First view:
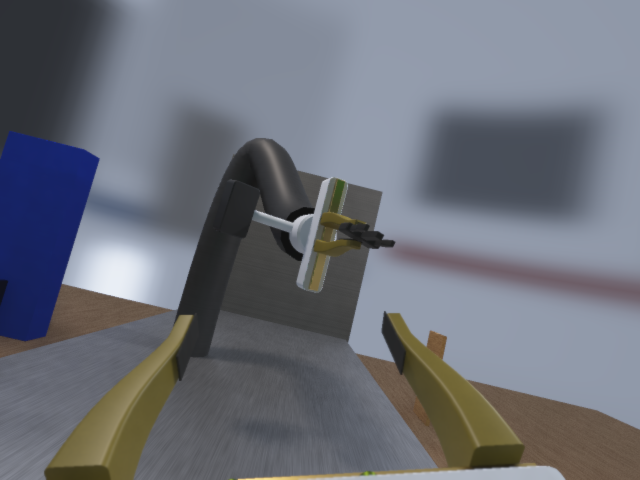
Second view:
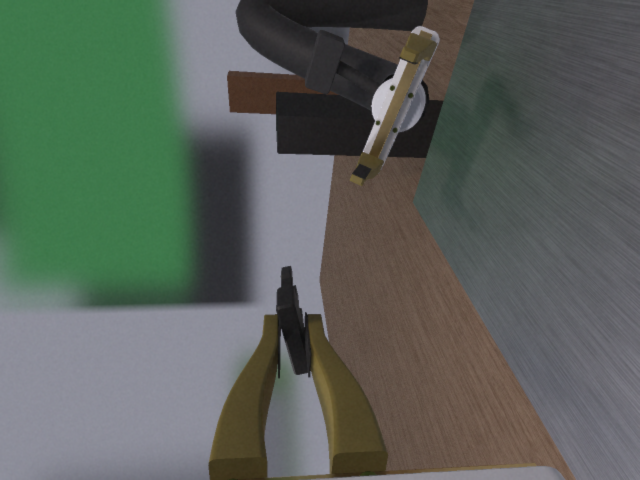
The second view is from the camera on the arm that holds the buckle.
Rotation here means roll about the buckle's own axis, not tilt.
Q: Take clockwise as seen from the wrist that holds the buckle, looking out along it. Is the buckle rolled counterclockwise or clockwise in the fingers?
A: counterclockwise

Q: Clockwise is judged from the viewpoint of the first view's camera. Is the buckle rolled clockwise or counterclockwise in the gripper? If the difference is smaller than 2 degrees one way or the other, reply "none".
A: clockwise

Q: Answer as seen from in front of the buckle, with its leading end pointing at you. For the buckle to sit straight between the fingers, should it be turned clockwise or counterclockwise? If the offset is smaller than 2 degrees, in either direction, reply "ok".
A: counterclockwise

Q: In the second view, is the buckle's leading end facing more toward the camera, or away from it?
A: away
